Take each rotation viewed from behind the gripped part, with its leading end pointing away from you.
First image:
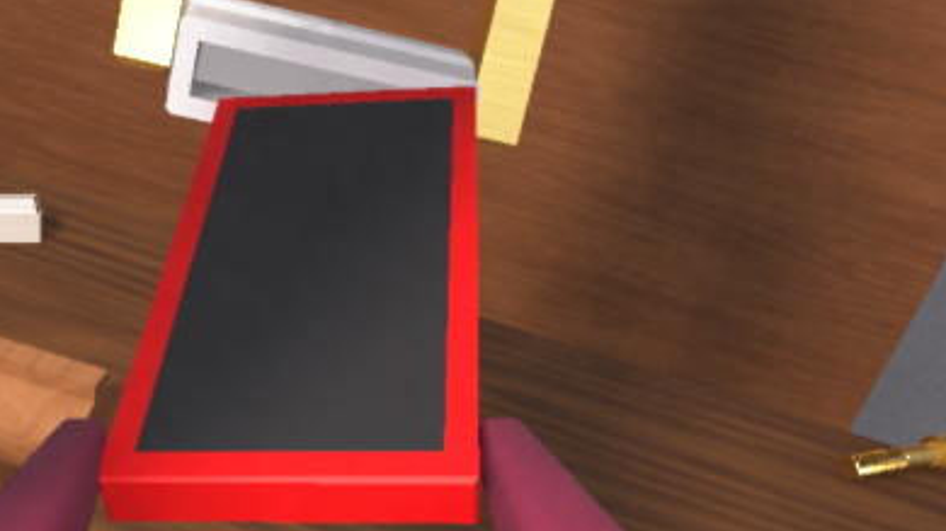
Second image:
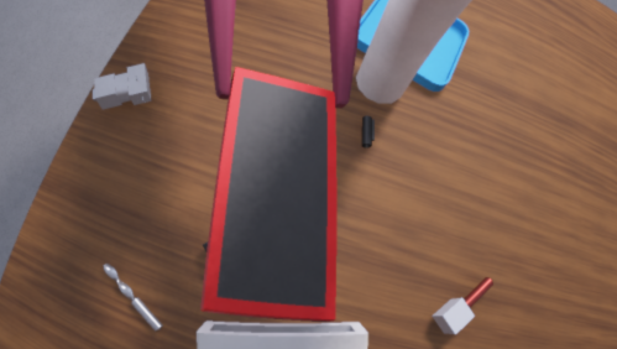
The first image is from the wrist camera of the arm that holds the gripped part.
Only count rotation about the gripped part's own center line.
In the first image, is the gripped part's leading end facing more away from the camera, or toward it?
away
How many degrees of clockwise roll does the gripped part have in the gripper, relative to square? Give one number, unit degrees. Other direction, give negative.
-6
